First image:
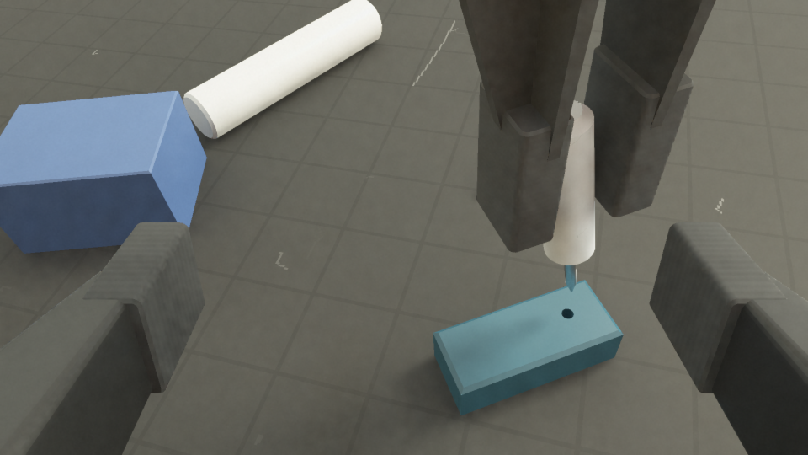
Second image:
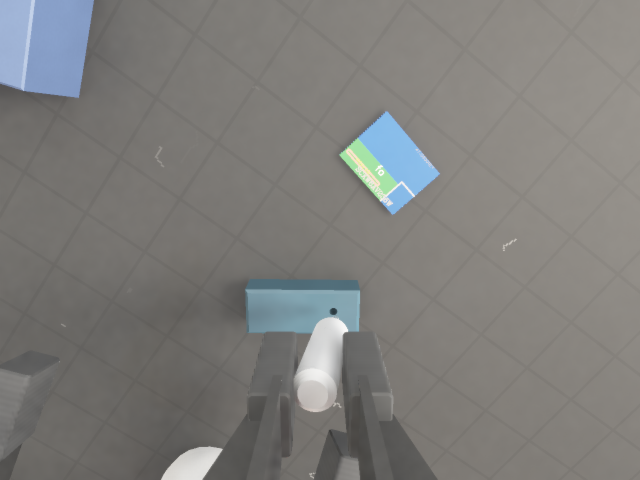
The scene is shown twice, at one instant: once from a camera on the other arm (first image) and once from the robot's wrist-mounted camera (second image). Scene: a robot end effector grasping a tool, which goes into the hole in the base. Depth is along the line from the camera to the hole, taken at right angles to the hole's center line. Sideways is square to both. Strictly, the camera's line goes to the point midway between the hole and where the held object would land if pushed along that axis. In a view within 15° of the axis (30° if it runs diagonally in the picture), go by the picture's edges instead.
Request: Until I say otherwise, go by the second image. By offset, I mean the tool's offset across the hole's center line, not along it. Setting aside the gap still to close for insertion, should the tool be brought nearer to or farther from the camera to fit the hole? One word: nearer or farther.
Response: farther
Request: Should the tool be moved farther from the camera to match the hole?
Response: Yes
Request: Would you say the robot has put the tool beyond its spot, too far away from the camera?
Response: No
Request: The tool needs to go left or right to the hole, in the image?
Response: Left
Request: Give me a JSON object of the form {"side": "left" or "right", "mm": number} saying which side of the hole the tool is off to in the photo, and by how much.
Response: {"side": "right", "mm": 1}
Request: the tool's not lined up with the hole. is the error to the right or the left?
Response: to the right
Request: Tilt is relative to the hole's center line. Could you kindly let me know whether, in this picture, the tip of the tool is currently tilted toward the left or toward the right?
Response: The tip is tilted toward the right.
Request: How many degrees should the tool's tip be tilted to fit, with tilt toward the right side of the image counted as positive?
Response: -8°
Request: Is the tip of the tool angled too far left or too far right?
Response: Too far right
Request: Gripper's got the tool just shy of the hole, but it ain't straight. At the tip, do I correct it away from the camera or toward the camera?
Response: Toward
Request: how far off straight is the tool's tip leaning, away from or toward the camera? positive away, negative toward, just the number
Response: +6°
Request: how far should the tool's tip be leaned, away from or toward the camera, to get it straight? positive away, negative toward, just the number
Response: -6°
